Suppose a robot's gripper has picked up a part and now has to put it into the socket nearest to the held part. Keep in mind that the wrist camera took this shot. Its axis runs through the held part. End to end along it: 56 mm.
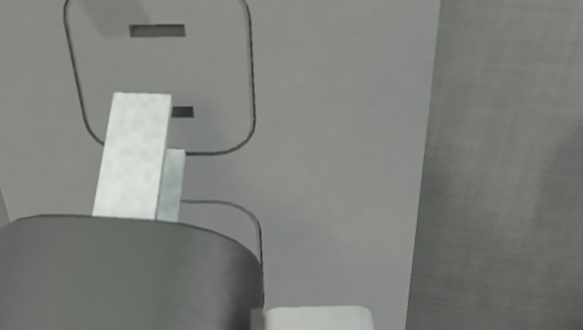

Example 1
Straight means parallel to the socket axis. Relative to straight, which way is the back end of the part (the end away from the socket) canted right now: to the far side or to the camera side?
Far side

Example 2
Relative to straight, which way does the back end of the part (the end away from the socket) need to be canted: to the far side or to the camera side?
Camera side
